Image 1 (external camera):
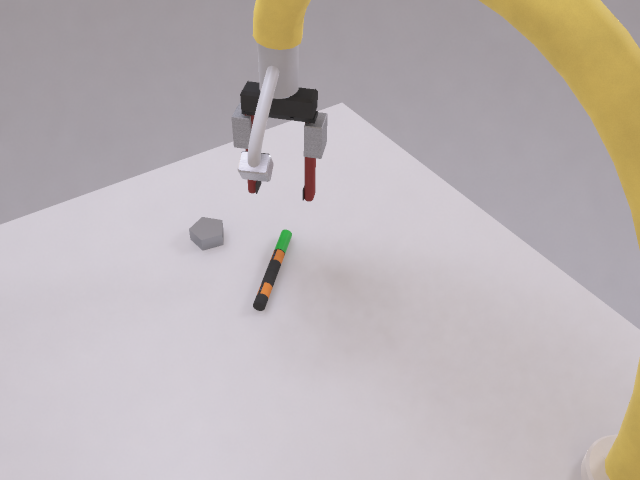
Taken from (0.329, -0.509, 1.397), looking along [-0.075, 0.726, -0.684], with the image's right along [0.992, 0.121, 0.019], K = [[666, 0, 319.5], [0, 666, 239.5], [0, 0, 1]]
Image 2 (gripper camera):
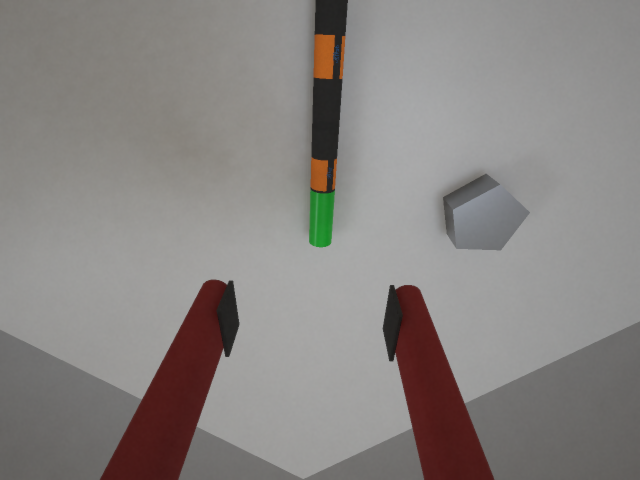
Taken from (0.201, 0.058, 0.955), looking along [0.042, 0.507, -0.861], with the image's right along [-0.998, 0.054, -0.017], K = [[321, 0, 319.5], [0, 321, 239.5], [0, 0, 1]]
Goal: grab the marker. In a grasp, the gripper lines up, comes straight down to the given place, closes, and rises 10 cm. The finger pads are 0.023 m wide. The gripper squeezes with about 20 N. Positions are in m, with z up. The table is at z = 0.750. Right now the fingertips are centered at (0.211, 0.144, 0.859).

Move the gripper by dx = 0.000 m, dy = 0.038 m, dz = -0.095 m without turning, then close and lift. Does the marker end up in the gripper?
No

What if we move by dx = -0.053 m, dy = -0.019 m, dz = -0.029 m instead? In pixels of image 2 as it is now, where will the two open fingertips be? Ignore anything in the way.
(364, 221) and (500, 224)

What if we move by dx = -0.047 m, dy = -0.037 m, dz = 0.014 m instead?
(359, 235) and (561, 240)

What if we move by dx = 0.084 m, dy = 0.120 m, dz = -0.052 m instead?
(171, 382) and (251, 384)

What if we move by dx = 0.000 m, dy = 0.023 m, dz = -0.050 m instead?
(265, 274) and (369, 277)

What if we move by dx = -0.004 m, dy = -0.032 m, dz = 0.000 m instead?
(229, 232) and (401, 237)

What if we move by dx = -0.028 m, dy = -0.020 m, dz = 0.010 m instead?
(300, 275) and (477, 280)

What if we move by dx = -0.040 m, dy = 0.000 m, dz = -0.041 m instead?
(336, 245) and (454, 248)

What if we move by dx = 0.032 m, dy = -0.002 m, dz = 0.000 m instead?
(156, 302) and (305, 306)
